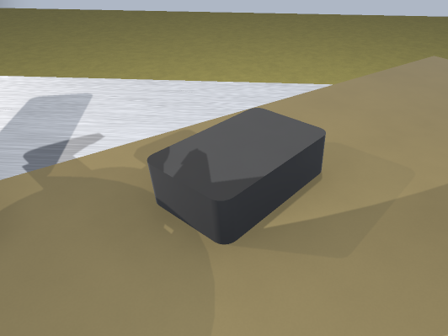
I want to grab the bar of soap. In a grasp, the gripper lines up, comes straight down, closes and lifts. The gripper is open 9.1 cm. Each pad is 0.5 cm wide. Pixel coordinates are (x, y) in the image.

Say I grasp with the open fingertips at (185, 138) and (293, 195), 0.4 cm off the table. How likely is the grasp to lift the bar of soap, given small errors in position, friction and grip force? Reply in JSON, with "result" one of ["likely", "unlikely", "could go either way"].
{"result": "likely"}
